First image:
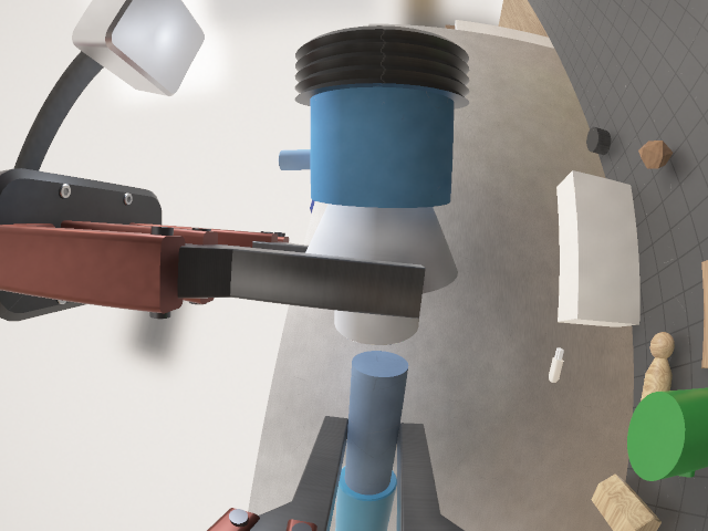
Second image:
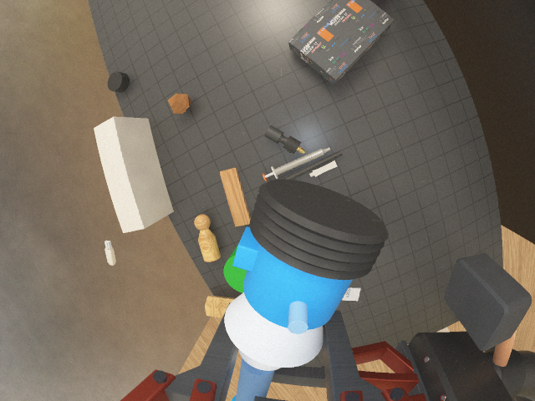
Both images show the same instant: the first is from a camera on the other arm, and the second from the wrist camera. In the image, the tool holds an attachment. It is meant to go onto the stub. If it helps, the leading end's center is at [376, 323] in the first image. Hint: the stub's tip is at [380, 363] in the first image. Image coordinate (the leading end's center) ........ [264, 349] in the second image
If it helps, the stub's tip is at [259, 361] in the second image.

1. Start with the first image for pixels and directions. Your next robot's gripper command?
Swing the attachment's back end 7° further from the camera, pivoting on its leading end. Move the attachment 0.002 m to the right and 0.001 m further from the camera. Then slide it straight on.
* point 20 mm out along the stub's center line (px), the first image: [385, 303]
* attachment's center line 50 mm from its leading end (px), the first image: [381, 149]
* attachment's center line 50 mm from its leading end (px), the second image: [300, 268]
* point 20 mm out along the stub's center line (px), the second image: [264, 337]
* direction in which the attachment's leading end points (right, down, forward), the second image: [-0.27, 0.90, 0.33]
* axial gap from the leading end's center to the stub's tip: 0.014 m
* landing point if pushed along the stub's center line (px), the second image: [260, 365]
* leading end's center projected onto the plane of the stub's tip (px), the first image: [373, 363]
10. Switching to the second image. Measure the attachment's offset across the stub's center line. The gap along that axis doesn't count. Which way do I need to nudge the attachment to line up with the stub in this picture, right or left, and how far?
Left, 1 mm
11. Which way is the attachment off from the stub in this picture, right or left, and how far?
Right, 1 mm
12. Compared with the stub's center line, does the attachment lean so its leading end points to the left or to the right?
left
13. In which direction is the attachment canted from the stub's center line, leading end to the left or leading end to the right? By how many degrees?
left, 8°
